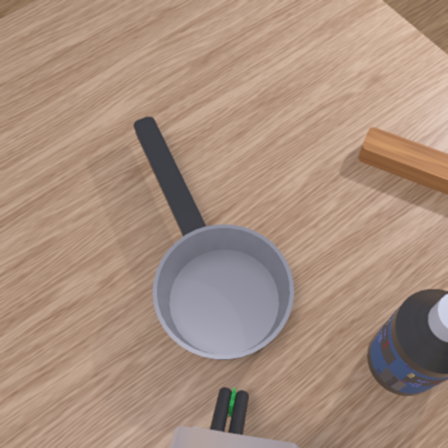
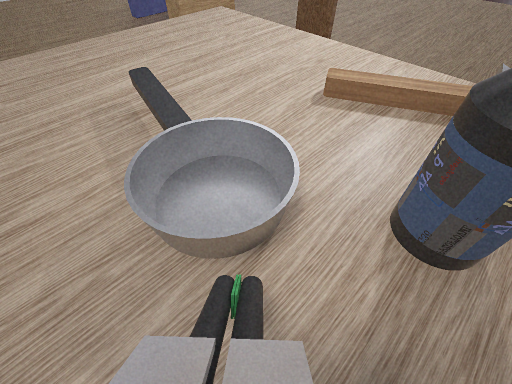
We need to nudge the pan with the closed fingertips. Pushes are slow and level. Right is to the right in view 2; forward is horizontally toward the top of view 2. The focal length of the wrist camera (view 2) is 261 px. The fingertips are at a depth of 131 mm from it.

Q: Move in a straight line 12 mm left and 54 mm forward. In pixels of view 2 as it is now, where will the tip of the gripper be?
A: [223, 202]

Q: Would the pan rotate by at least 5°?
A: No

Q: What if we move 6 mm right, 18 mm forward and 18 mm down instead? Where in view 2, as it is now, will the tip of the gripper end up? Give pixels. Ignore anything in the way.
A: [251, 266]

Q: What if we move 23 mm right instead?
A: [285, 284]

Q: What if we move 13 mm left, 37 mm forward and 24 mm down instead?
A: [223, 244]

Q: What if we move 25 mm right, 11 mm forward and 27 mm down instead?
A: [282, 283]

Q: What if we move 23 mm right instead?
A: [284, 284]
